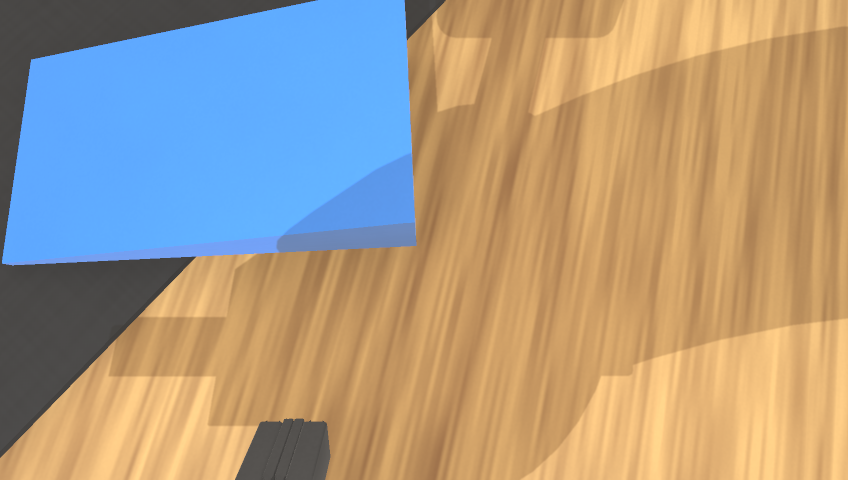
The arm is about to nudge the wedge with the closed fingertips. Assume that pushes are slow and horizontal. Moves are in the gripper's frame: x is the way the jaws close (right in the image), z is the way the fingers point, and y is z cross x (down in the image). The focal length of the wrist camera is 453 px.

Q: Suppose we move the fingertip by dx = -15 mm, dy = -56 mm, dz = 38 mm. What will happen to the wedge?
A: It slides along with almost no turn.

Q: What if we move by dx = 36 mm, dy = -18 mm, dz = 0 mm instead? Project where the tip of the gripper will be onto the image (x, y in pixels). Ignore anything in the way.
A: [465, 369]
